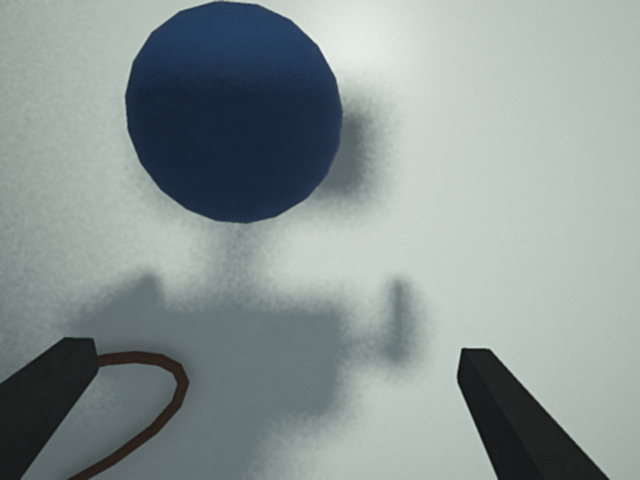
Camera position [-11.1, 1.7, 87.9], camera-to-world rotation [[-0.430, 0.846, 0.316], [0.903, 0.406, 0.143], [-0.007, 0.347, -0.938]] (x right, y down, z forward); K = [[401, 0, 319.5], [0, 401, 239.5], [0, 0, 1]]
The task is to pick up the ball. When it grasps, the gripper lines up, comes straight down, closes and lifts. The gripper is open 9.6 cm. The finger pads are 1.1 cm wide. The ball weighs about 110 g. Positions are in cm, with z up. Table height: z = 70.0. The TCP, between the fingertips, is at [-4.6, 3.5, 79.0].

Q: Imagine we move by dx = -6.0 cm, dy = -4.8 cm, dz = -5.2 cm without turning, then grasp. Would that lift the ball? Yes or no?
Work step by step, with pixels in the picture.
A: Open fingertips: [83, 60] and [380, 68]
Their height above the table: 3.8 cm
Way in: clear.
The fingers overlap it by 3.1 cm from their tips.
Width at the pads: 6.5 cm
Once gripped, the pads press on it about 20° from head-on.
Weight: about 110 g
Center of mass: [239, 120], 1.7 cm horizontally from the middle of where it's gripped
The pads can hold that.
Answer: Yes

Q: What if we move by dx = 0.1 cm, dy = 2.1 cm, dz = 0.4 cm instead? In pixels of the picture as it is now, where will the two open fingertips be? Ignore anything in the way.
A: [167, 392] and [530, 402]

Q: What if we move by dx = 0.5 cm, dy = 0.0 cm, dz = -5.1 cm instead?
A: [163, 282] and [409, 288]

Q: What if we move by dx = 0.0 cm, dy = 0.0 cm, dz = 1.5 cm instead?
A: [62, 392] and [479, 403]

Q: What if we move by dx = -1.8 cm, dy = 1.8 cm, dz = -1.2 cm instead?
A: [197, 302] and [532, 311]

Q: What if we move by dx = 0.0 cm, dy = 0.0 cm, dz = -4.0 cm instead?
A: [155, 284] and [423, 291]

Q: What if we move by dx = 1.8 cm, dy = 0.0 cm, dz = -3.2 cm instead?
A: [132, 335] and [402, 343]
